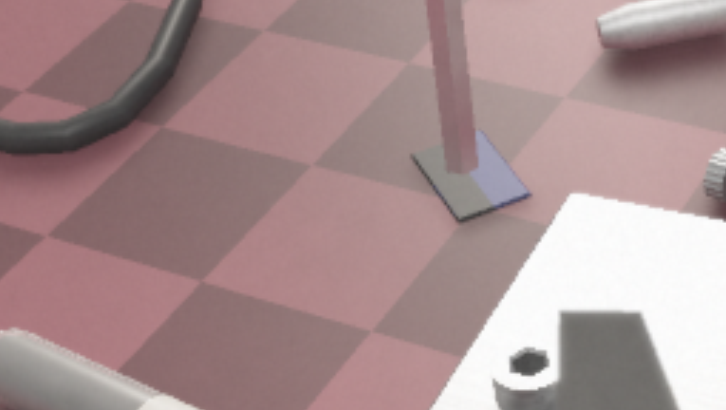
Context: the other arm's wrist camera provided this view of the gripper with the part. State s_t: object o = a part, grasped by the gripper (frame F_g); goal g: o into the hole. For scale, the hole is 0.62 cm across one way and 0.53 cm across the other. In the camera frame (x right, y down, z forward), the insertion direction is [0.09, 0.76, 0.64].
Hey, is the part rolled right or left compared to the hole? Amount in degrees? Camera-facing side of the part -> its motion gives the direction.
Can't tell exactly from this view: somewhere between 24 degrees left and 4 degrees right. I'd look again from closer, or from another side.
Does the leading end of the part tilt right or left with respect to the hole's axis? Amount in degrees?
3 degrees left
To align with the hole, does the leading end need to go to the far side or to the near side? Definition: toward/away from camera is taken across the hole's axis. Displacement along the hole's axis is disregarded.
Near side
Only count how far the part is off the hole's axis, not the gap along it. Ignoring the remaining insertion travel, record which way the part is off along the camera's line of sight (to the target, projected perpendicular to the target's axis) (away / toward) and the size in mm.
Away, 6.6 mm
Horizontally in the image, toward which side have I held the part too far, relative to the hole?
The left.
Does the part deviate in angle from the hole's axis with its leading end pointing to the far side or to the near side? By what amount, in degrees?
2 degrees to the far side
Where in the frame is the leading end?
[462, 165]
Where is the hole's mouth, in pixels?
[528, 361]
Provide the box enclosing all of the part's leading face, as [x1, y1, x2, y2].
[445, 154, 478, 176]
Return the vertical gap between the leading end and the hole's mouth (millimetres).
36.9
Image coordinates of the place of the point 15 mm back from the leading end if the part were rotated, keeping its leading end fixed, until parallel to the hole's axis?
[448, 85]
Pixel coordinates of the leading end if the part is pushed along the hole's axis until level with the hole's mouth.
[492, 340]
